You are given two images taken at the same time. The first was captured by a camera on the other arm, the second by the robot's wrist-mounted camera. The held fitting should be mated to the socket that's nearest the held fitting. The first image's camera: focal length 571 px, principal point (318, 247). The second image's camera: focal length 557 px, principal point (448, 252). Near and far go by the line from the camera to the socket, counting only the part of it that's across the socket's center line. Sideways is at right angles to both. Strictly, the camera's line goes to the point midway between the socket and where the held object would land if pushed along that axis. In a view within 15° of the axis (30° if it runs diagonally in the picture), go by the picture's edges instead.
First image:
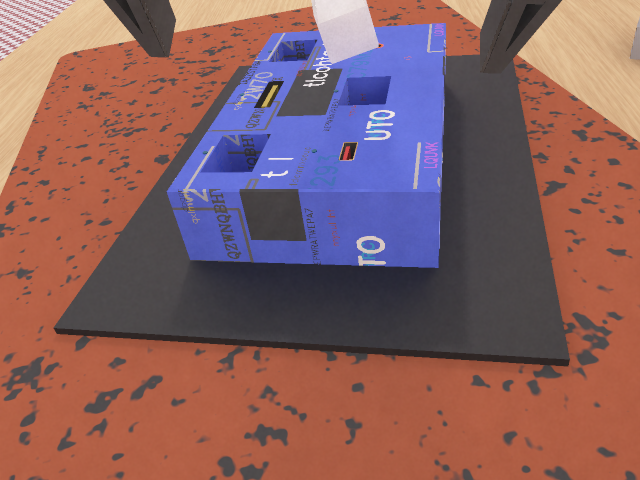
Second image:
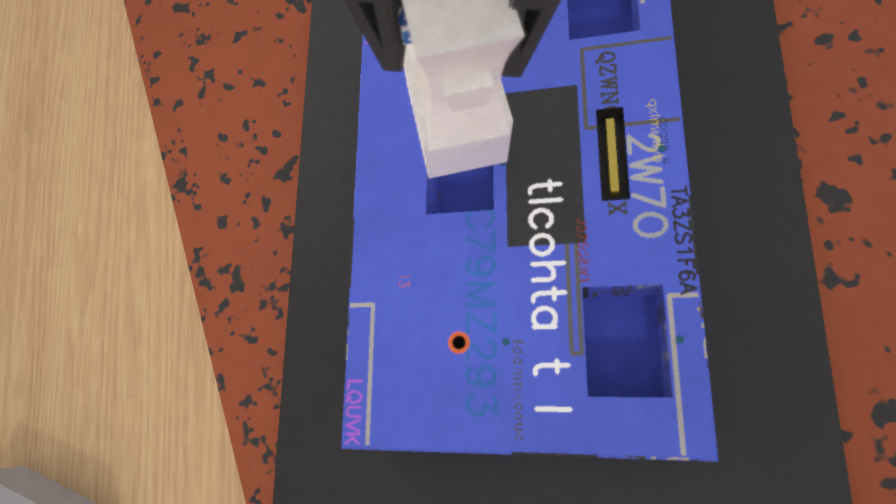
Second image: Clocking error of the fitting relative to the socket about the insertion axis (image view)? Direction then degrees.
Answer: CCW 14 deg

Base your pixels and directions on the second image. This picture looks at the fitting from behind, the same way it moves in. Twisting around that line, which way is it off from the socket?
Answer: Counterclockwise.

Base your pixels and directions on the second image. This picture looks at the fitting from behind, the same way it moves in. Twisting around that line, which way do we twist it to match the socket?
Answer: Clockwise.

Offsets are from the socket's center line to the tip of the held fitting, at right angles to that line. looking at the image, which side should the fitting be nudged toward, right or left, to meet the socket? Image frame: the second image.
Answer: left

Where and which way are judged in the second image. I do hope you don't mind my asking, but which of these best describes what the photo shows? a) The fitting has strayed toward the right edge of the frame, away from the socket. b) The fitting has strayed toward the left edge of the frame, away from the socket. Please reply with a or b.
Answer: a

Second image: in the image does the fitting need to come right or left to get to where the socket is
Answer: left

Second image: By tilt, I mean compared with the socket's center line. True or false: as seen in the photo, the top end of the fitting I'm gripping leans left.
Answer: False

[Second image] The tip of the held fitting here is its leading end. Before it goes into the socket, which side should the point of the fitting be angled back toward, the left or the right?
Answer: It should be angled back toward the right.

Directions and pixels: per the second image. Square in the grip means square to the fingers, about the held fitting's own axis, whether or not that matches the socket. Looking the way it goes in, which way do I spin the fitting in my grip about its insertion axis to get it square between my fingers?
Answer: Clockwise

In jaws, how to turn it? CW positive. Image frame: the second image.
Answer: +17°
